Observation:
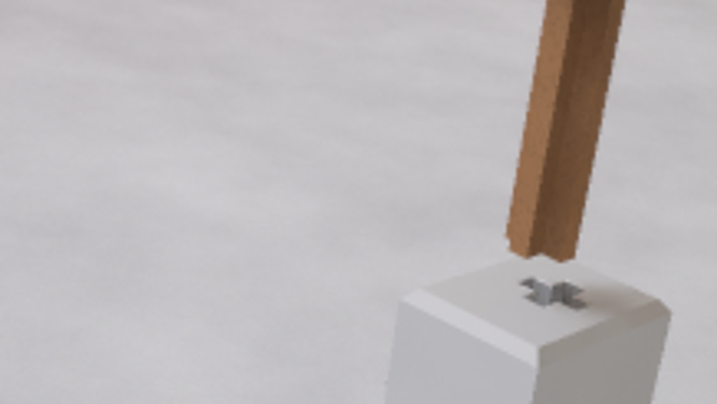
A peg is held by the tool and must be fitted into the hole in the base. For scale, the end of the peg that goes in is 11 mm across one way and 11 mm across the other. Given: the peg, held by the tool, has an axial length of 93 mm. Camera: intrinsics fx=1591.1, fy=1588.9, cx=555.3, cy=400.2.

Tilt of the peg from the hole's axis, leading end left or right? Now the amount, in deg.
0.0°
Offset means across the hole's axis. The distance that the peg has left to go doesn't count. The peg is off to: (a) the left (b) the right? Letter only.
a
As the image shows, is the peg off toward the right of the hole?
No
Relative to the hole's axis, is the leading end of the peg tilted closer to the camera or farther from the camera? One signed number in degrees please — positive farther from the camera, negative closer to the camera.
0.0
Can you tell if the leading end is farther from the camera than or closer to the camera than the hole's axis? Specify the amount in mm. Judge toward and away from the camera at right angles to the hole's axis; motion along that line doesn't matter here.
2 mm closer
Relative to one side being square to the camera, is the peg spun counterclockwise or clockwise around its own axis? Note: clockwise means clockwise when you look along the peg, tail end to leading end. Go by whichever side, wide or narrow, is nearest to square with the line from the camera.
clockwise
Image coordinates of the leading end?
[539, 247]
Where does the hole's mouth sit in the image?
[554, 293]
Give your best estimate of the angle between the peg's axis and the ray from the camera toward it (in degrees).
68.5
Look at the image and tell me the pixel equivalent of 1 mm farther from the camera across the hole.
2.5
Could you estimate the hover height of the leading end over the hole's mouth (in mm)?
8
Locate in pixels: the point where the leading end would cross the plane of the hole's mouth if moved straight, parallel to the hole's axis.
[531, 293]
